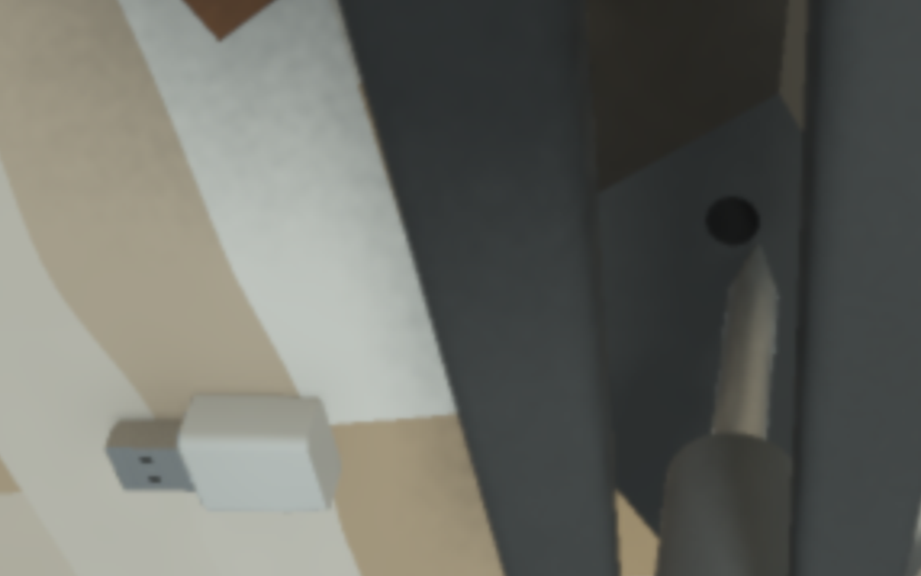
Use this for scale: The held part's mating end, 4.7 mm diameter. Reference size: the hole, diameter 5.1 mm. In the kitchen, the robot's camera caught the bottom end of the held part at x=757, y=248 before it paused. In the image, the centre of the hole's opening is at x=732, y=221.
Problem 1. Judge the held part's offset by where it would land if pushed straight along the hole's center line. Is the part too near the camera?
No
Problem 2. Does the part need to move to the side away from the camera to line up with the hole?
No
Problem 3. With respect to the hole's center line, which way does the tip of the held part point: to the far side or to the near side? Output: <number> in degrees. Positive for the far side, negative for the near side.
-1
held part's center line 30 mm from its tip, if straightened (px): x=734, y=470
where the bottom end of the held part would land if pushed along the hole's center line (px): x=758, y=238
